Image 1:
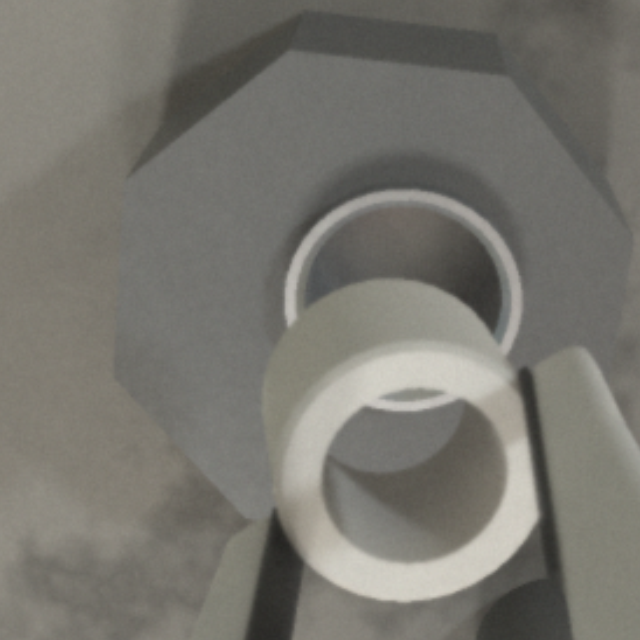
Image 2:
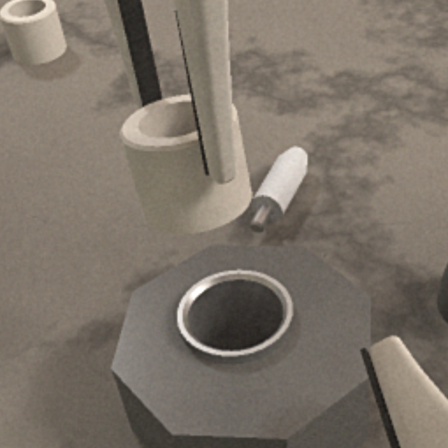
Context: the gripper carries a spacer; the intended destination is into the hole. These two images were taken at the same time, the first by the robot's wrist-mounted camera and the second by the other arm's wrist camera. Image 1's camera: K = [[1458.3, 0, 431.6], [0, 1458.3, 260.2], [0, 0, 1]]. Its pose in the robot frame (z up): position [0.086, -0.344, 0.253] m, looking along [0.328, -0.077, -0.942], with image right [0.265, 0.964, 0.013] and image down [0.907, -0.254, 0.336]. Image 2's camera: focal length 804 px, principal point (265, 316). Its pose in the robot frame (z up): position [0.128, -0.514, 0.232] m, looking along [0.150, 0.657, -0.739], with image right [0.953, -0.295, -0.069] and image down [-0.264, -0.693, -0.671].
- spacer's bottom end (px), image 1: (385, 396)
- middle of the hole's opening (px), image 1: (403, 303)
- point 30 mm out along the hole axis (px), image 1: (402, 398)
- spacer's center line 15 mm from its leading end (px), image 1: (405, 449)
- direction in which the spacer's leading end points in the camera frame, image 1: [-0.16, -0.26, 0.95]
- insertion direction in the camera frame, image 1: [-0.01, -0.34, 0.94]
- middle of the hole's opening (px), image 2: (234, 310)
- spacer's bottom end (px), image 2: (197, 202)
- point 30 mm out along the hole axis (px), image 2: (223, 229)
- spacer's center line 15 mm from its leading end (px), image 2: (183, 146)
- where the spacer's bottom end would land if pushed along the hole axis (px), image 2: (216, 316)
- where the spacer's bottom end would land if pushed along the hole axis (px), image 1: (390, 268)
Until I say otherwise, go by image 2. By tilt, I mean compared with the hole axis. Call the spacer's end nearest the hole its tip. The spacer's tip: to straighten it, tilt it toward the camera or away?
Away, by 9°.
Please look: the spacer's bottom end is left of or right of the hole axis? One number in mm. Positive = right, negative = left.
-5.2
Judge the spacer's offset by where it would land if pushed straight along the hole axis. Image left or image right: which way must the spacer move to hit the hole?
Image right
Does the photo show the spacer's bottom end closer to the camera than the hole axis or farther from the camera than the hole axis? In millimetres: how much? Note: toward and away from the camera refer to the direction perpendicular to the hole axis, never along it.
1.1 mm closer
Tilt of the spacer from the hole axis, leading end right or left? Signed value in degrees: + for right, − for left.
+3
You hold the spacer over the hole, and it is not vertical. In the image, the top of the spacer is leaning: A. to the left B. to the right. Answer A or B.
A
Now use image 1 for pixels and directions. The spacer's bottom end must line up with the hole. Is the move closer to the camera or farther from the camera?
farther
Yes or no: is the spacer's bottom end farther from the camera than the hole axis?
no
